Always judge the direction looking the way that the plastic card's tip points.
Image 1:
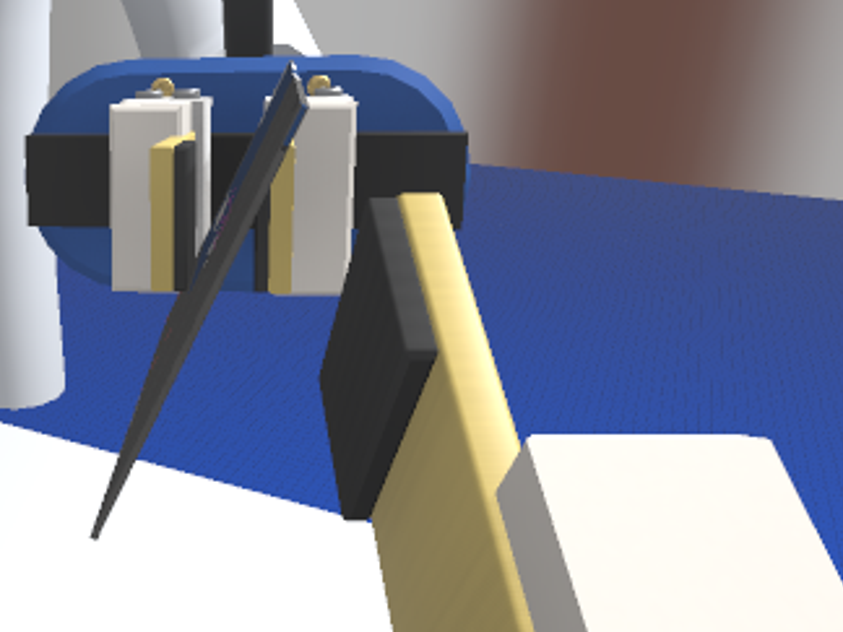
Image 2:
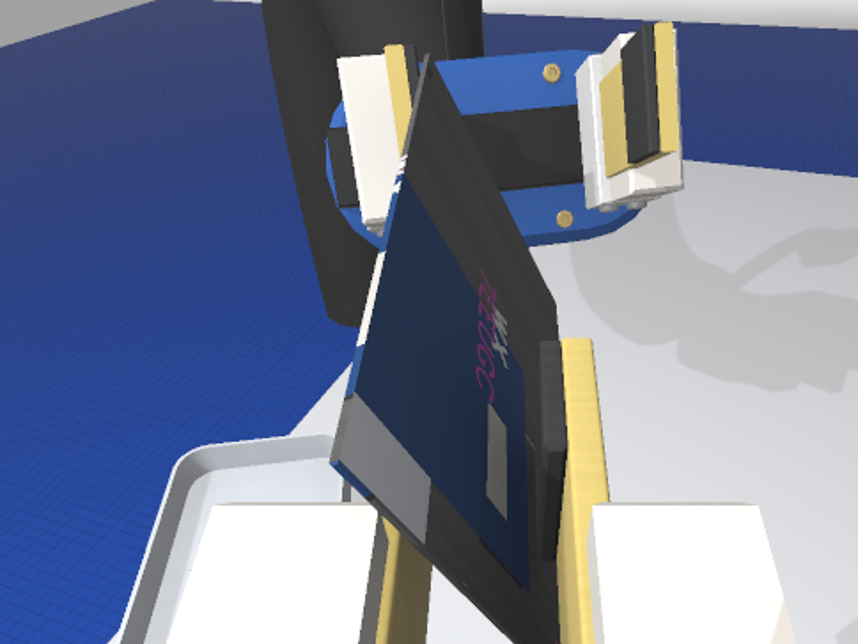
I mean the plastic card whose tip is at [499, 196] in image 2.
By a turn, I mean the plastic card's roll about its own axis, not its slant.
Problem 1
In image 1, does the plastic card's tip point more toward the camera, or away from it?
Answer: toward

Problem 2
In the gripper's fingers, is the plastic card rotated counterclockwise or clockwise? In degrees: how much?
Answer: counterclockwise, 25°
